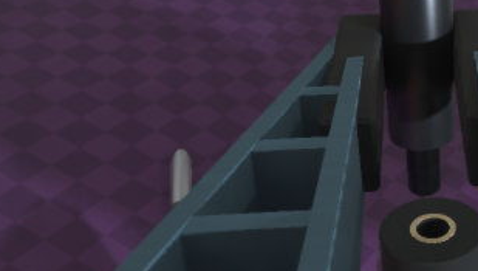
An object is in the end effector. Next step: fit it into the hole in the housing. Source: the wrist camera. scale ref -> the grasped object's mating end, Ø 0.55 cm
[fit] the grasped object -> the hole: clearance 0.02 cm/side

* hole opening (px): (432, 228)
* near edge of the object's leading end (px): (425, 196)
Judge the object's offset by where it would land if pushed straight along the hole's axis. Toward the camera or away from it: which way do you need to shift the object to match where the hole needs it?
Toward
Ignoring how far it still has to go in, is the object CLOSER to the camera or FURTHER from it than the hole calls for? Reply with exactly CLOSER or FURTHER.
FURTHER
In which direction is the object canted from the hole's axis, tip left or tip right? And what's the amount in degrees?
0.0°
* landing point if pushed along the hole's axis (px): (426, 223)
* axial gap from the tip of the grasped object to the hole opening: 7 mm
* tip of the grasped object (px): (424, 190)
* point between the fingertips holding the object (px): (417, 41)
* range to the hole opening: 12.4 cm
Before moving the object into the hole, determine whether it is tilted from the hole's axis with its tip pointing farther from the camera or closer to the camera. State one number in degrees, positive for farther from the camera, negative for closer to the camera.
-0.5
